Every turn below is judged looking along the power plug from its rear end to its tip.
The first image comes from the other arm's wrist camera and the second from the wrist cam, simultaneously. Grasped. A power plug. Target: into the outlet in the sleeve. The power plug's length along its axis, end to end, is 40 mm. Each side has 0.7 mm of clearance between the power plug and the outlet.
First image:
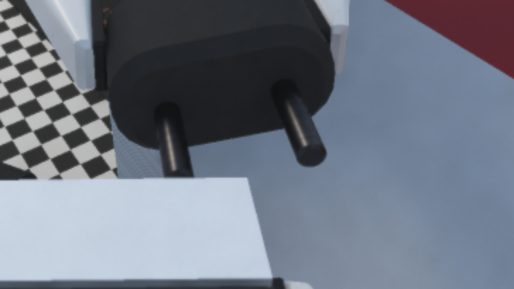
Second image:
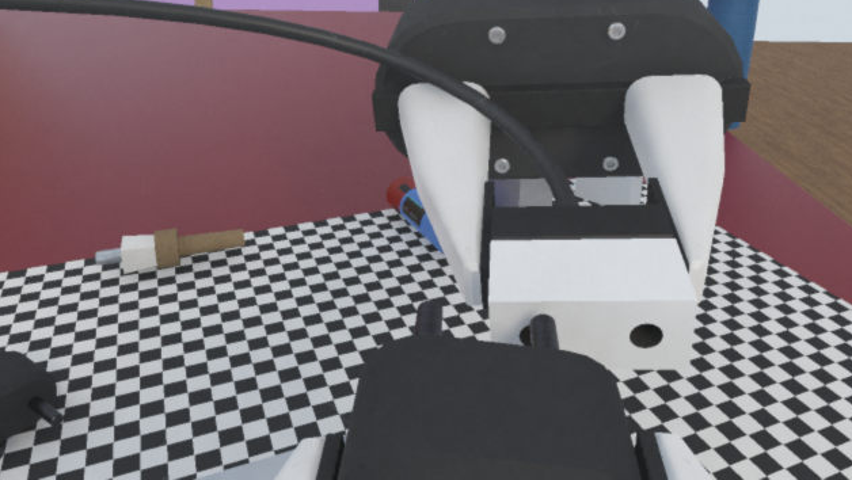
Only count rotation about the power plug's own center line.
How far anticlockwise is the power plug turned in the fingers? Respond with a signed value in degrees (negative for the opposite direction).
-9.6
